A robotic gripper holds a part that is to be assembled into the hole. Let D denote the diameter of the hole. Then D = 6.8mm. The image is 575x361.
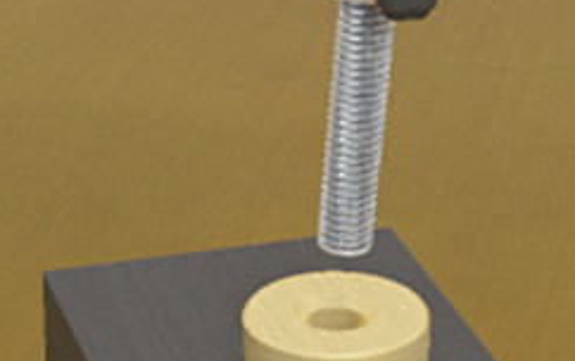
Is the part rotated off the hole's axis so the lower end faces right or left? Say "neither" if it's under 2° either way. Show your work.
Lower end at (344, 244)
20 mm back along its center line: (360, 72)
If it were straight, that would be at (346, 71)
The difference has a component of 14.1 px right
At about 9.6 px/mm, that's 14.1 / 9.6 = 1.5 mm
Its upper end leans asin(1.5 / 20) = 4° that way, so its lower end points left
Final answer: Left

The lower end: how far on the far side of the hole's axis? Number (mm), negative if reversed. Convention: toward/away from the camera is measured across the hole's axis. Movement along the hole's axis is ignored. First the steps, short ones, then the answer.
Lower end at (344, 244), hole at (336, 311)
Gap along the axis ≈ 8.0 mm
Pushed straight in, it lands at (343, 311)
Its miss has a component of 0.7 px away from the camera
Scale that way ≈ 4.19 px/mm
Offset = 0.7 / 4.19 = 0.2 mm
Final answer: 0.2

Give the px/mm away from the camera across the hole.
4.2

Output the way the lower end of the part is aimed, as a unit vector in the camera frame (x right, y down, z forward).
[-0.11, 0.91, 0.40]
